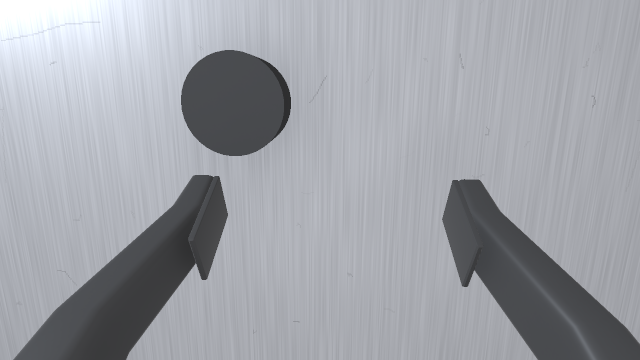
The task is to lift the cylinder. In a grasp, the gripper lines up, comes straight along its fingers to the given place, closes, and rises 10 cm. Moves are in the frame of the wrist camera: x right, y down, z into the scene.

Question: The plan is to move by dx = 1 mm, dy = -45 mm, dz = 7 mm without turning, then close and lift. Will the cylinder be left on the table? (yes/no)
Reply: yes
